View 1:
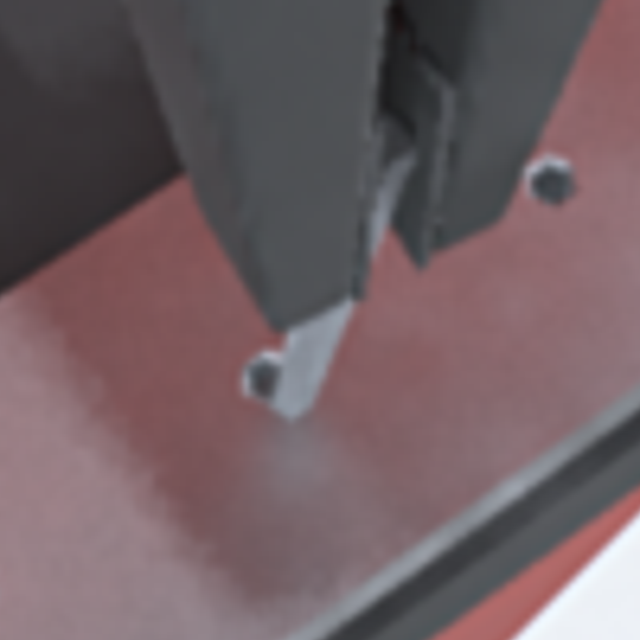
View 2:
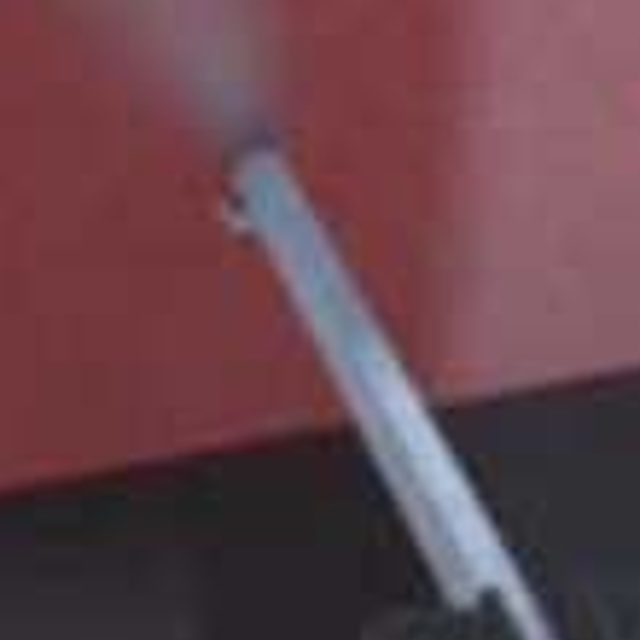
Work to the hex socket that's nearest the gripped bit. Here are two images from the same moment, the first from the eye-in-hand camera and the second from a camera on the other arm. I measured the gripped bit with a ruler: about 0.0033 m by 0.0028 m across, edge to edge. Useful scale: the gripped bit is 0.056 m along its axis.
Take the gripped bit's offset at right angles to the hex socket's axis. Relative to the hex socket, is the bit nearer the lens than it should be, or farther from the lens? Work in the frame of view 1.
Nearer

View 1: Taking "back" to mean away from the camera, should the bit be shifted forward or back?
back

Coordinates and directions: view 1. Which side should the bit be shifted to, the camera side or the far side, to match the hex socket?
The far side, 2 mm.

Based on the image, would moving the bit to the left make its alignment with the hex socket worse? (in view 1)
No

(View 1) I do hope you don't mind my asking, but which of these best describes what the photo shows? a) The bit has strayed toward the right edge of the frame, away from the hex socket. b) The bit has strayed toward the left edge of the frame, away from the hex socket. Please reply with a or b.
a

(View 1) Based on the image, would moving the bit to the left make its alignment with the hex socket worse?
No

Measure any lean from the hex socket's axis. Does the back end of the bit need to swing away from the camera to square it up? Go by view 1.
Yes

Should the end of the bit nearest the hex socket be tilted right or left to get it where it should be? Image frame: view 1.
right

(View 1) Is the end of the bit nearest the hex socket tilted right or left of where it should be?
left
